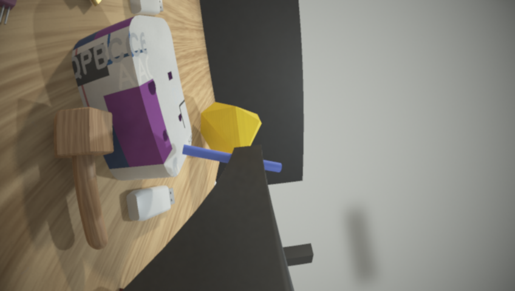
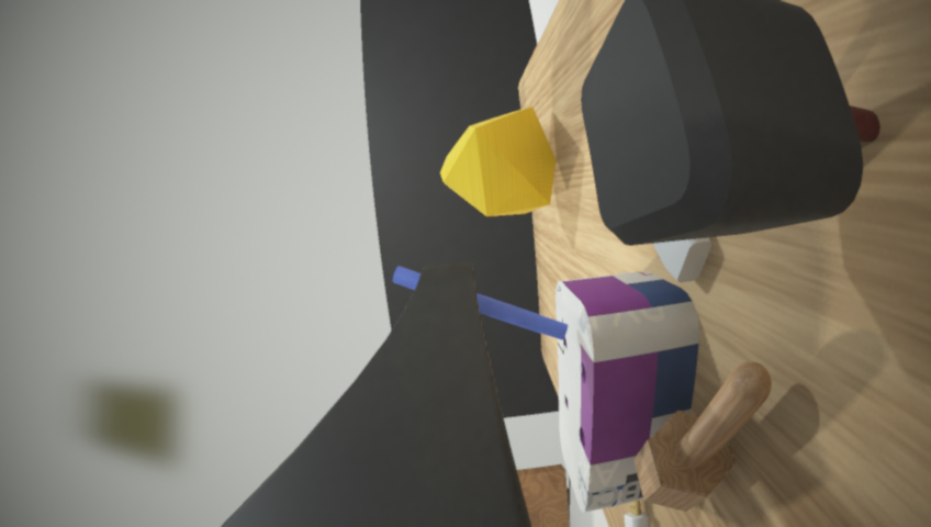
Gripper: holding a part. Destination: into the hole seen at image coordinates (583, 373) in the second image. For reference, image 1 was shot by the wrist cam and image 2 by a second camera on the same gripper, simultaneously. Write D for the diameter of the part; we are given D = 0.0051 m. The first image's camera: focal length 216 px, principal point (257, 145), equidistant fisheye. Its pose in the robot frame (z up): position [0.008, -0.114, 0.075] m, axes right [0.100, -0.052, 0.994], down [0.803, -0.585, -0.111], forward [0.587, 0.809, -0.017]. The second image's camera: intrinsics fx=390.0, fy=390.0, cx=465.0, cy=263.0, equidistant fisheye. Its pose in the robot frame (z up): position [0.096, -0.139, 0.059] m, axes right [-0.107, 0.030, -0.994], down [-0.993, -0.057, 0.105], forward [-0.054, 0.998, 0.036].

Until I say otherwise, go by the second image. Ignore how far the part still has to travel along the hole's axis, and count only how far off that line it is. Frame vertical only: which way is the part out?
Toward the top
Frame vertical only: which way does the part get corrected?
Toward the bottom
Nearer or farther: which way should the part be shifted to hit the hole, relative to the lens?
Nearer
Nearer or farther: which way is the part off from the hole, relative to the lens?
Farther
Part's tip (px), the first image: (183, 149)
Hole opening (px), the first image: (165, 136)
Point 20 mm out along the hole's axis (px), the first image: (206, 130)
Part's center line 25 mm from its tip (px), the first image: (230, 158)
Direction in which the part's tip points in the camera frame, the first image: [-0.94, -0.20, -0.28]
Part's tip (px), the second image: (564, 332)
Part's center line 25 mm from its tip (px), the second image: (484, 305)
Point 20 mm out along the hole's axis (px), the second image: (515, 381)
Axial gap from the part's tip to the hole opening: 3.8 mm
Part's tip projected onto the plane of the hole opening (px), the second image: (577, 330)
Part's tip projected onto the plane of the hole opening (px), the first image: (176, 150)
